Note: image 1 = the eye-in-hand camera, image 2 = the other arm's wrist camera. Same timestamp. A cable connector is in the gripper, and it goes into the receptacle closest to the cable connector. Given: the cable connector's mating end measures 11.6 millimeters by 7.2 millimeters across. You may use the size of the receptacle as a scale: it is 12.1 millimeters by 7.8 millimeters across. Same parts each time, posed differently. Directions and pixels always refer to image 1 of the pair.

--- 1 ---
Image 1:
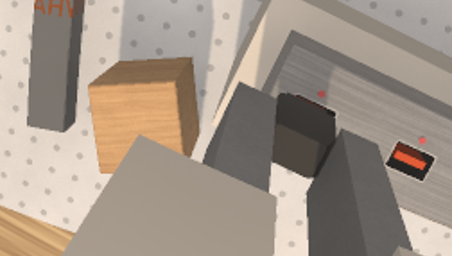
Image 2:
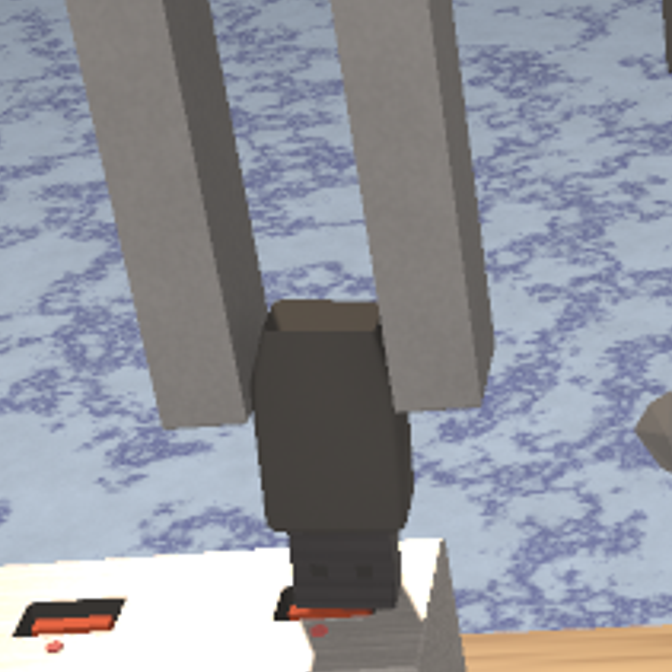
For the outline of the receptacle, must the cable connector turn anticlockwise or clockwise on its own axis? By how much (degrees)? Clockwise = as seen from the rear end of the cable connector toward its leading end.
clockwise, 0.4 degrees
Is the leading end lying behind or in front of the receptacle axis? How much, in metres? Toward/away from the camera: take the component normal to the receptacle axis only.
in front, 0.0013 m
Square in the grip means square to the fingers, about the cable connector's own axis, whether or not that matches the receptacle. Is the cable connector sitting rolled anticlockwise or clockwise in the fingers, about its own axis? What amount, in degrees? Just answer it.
0.0 degrees
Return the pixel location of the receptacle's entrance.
(310, 115)
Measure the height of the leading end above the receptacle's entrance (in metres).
0.0007 m

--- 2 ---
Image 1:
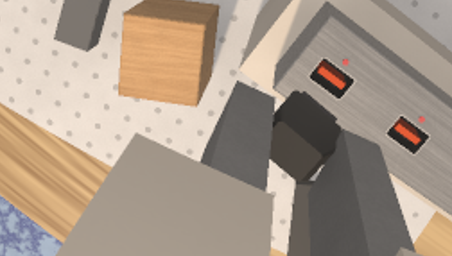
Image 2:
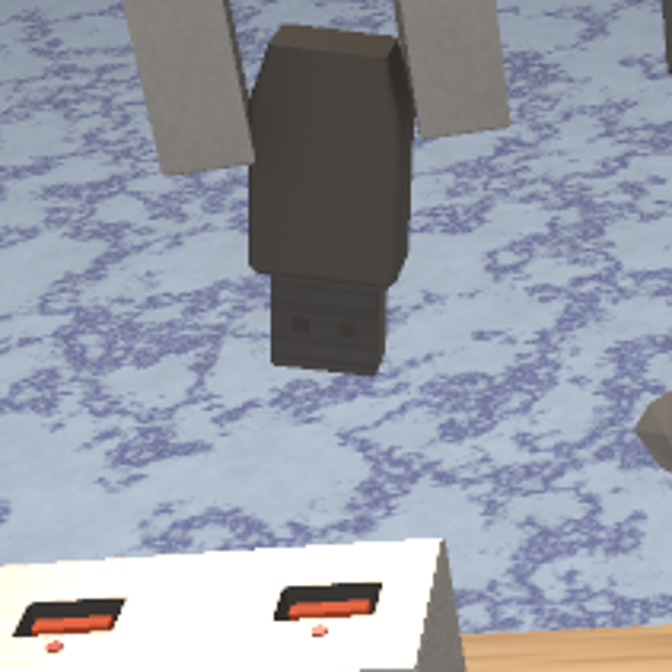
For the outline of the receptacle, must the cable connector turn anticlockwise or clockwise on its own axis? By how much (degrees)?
anticlockwise, 1.7 degrees
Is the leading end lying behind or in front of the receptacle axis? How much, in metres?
behind, 0.0009 m
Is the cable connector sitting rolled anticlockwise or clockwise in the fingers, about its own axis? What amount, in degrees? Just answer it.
clockwise, 13.5 degrees
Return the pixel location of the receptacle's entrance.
(331, 78)
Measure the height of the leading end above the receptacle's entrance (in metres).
0.0278 m

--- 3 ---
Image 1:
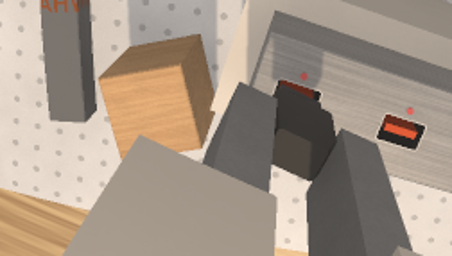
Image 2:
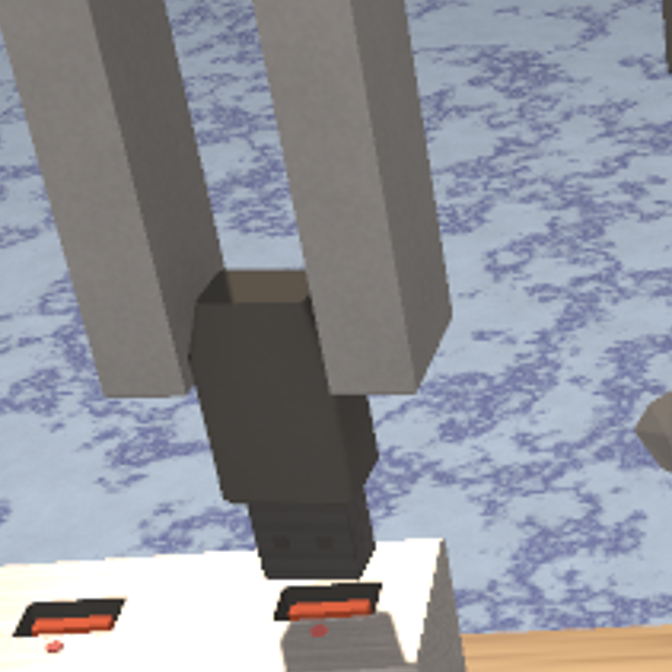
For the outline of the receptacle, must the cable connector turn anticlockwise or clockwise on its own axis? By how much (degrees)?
anticlockwise, 8.2 degrees
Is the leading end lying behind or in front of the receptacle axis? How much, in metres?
0.0000 m
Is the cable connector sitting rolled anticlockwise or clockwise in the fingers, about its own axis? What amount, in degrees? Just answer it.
clockwise, 1.5 degrees
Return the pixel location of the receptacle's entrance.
(295, 98)
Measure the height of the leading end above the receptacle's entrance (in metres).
0.0050 m

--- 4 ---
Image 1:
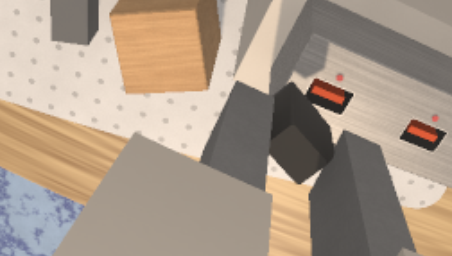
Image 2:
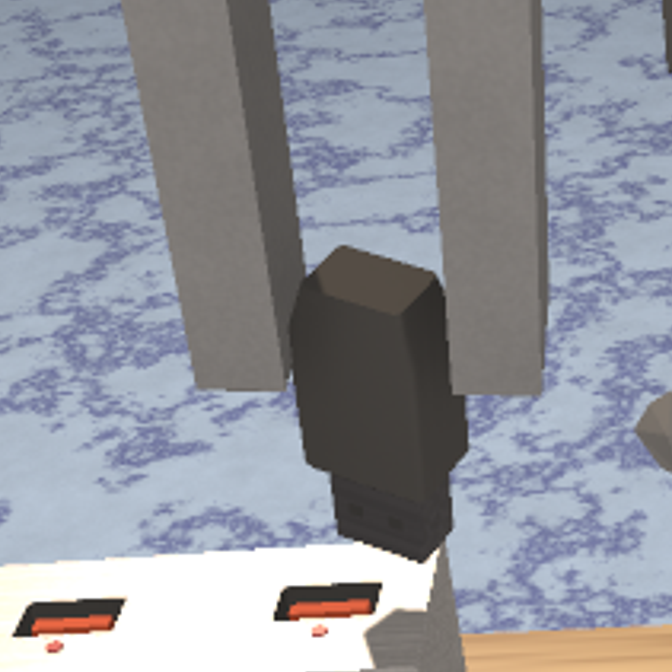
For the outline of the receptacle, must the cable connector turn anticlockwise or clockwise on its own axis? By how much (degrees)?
anticlockwise, 24.8 degrees
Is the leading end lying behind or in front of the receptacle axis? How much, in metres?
in front, 0.0023 m
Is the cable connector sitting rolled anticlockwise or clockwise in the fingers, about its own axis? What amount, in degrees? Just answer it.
clockwise, 24.8 degrees
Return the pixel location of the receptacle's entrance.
(328, 96)
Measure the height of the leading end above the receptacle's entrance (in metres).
0.0073 m

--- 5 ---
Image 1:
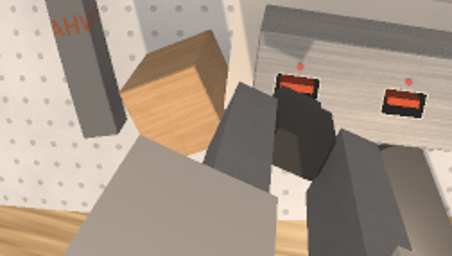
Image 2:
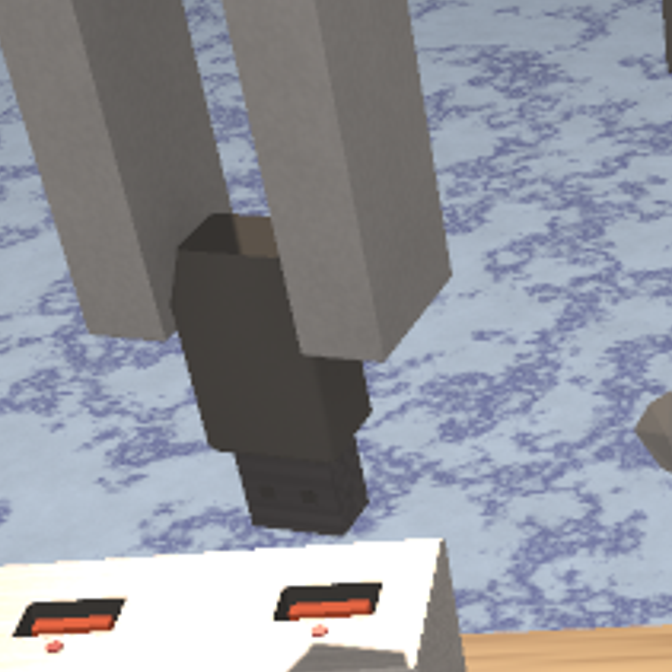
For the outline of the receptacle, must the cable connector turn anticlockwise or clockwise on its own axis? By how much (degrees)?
anticlockwise, 17.3 degrees
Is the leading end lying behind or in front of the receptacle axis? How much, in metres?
in front, 0.0002 m
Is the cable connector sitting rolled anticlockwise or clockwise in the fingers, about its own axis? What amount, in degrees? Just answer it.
0.0 degrees
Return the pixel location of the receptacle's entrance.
(296, 89)
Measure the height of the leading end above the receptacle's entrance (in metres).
0.0116 m

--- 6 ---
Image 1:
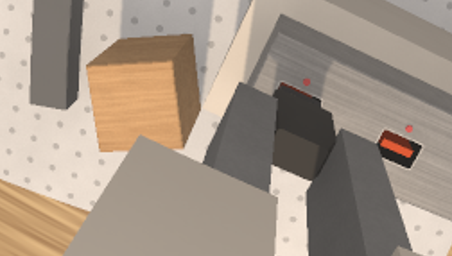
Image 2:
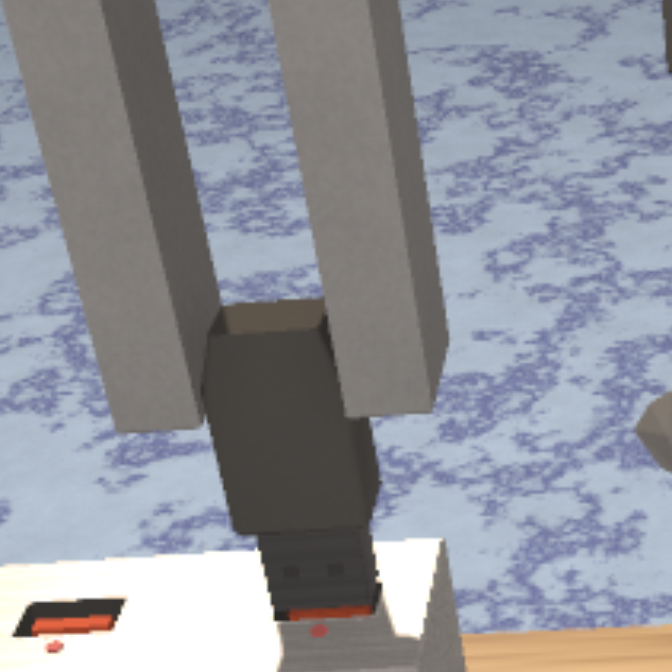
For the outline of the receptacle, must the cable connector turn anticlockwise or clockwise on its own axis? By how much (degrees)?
0.0 degrees
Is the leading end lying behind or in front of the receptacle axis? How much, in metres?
0.0000 m
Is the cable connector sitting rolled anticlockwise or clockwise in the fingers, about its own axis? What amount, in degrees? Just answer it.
0.0 degrees
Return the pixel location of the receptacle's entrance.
(295, 103)
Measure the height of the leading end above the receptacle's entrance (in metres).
0.0011 m
